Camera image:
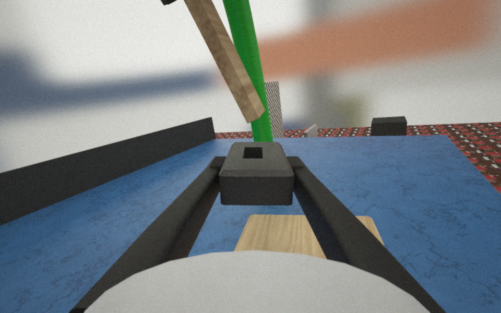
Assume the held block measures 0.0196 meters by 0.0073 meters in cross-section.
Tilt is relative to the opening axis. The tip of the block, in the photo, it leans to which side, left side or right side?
right

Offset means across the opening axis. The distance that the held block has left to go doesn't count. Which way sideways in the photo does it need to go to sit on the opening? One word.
left

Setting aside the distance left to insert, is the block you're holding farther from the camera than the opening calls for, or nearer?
Farther

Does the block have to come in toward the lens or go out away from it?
in
